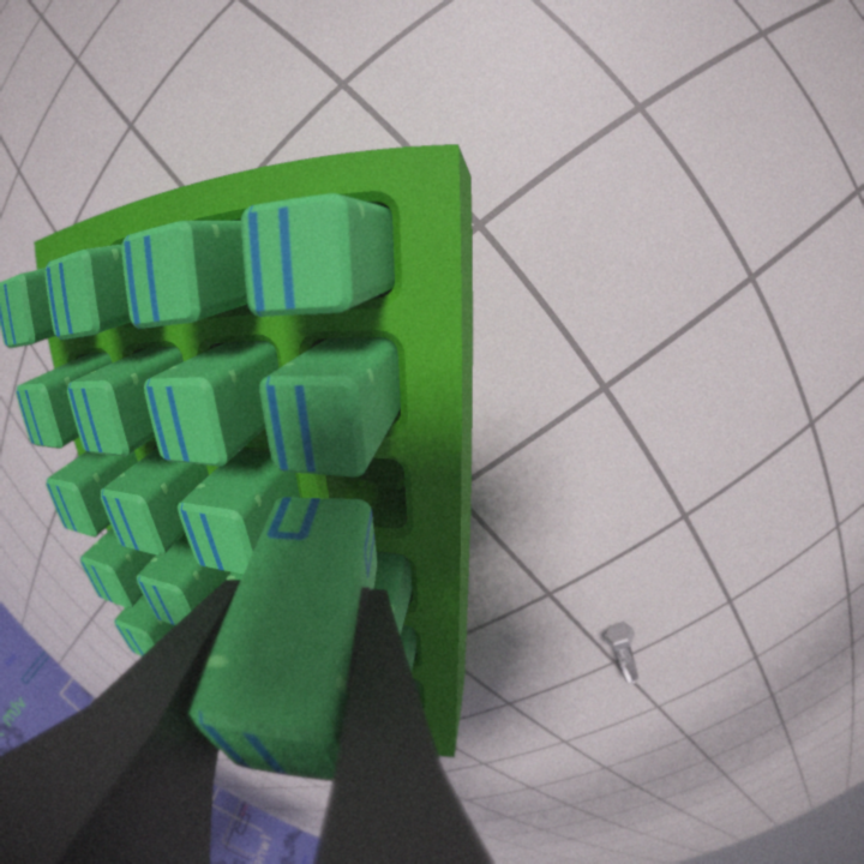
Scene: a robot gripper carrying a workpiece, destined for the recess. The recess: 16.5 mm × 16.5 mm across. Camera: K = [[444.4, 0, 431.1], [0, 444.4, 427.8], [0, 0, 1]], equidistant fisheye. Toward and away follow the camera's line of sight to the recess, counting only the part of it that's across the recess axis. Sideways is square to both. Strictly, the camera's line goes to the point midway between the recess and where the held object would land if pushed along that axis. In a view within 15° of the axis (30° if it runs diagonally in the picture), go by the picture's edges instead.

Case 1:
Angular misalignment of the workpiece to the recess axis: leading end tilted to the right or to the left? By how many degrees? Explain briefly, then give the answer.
Leading end at (328, 532)
30 mm back along its center line: (284, 702)
If it were straight, that would be at (244, 685)
The difference has a component of 43.5 px to the right
At about 9.02 px/mm, that's 43.5 / 9.02 = 4.8 mm
Its tail end leans asin(4.8 / 30) = 9° that way, so its leading end points to the left
So: 9° left
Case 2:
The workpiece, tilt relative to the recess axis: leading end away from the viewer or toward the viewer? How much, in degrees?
0°
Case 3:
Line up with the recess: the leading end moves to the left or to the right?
Right
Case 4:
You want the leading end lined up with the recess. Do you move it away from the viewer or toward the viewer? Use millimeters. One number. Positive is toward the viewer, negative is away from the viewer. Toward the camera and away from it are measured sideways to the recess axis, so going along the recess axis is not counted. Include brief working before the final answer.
Leading end at (328, 532), recess at (363, 497)
Gap along the axis ≈ 19.3 mm
Pushed straight in, it lands at (361, 473)
Its miss has a component of 20.2 px toward the viewer
Scale that way ≈ 4.12 px/mm
Offset = 20.2 / 4.12 = 4.9 mm
So: -4.9
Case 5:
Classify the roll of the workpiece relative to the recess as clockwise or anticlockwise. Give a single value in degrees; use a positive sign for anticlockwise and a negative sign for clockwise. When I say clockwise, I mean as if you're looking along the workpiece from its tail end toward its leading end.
-2
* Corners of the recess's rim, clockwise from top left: (319, 458), (401, 463), (406, 534), (330, 527)
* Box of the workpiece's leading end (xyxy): [281, 498, 372, 562]
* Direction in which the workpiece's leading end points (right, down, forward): [0.00, -0.47, 0.88]
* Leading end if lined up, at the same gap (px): (332, 559)
